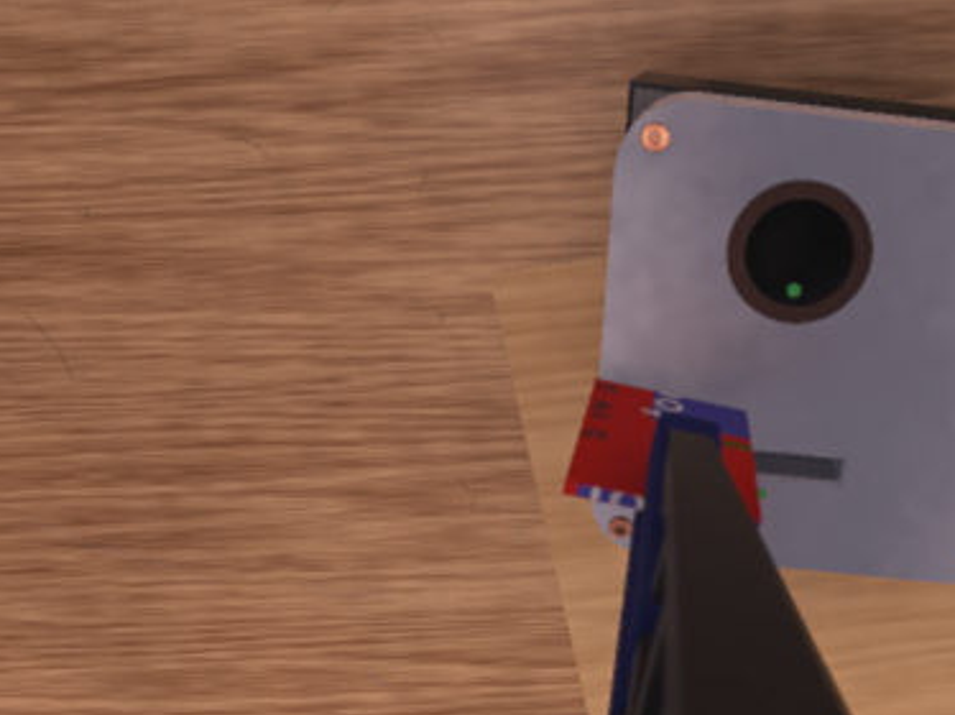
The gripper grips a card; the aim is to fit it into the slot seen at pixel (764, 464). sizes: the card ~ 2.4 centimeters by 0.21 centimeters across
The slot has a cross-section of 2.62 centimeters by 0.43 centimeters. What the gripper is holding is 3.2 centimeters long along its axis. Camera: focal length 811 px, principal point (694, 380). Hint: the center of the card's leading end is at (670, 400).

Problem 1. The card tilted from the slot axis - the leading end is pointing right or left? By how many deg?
0°

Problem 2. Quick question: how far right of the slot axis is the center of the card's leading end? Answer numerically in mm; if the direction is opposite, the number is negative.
-15

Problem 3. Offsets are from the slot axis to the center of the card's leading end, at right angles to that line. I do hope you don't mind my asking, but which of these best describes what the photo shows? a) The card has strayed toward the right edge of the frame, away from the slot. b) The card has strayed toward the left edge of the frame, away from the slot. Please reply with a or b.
b

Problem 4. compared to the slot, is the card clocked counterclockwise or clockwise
clockwise

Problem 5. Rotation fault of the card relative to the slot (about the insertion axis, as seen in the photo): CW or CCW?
CW

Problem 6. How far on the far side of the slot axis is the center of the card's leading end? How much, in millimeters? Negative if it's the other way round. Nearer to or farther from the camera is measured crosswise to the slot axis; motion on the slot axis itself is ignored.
-15

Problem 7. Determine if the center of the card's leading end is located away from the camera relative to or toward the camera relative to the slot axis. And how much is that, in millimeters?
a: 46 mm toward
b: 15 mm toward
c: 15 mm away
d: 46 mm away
b
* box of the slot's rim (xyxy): [685, 445, 843, 483]
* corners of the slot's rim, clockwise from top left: (688, 445), (843, 461), (839, 483), (685, 468)
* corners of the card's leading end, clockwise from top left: (595, 377), (746, 410), (743, 422), (593, 389)
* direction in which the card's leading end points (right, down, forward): [0.00, -0.38, 0.93]
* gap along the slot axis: 5 mm
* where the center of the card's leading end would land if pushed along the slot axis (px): (671, 387)
